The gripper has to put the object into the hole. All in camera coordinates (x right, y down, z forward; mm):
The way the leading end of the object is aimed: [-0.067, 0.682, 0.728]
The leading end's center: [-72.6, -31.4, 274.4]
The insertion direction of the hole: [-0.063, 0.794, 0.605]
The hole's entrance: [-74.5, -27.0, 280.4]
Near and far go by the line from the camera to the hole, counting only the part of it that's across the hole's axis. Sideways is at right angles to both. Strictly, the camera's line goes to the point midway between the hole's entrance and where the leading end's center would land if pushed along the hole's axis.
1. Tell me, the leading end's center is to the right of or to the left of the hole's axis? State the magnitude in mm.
0.8 mm right
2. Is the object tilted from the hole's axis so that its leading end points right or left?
right
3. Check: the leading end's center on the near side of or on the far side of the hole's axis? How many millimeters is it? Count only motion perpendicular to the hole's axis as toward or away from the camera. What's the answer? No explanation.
2.3 mm to the near side
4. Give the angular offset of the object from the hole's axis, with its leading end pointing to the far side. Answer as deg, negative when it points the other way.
9
